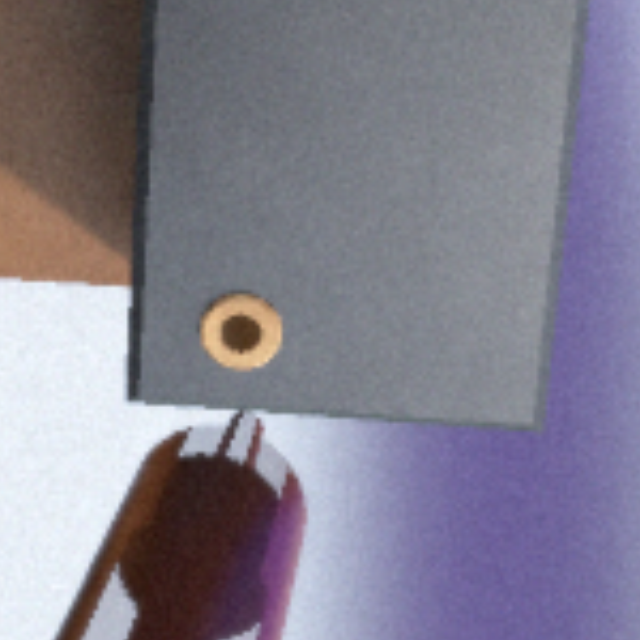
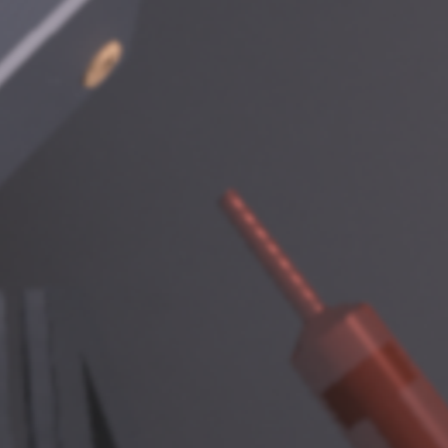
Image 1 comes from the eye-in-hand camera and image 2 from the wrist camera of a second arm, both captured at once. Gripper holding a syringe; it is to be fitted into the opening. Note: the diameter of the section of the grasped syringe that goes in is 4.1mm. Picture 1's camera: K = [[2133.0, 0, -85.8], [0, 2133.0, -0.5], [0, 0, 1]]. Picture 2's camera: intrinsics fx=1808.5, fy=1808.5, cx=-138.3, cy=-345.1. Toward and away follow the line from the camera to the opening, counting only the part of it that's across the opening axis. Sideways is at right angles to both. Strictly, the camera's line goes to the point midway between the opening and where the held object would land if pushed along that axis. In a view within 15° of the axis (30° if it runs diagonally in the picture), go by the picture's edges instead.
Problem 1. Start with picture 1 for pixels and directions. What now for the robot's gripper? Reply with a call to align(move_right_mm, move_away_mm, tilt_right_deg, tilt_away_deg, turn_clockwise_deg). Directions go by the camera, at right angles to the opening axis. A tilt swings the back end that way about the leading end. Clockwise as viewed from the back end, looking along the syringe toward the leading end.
align(-0.2, 3.3, 6, 12, 0)

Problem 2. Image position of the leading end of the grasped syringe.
(245, 428)

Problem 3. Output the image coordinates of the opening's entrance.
(240, 333)

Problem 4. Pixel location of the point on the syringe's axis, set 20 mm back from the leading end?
(222, 496)

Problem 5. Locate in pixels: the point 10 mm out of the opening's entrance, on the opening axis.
(242, 377)

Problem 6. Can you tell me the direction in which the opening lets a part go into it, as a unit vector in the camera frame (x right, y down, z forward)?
[0.13, -0.28, 0.95]

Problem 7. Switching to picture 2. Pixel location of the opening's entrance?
(104, 67)

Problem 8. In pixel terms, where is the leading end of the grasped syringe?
(225, 196)

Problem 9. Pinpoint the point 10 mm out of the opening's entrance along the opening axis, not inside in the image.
(153, 108)

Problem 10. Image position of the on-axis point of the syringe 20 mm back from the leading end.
(311, 310)

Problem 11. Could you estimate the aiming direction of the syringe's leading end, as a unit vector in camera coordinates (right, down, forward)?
[-0.55, -0.72, 0.43]

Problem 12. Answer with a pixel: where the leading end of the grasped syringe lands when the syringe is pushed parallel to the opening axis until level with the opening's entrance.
(90, 81)

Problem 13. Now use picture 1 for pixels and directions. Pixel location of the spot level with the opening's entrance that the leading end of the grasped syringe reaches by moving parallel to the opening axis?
(241, 304)
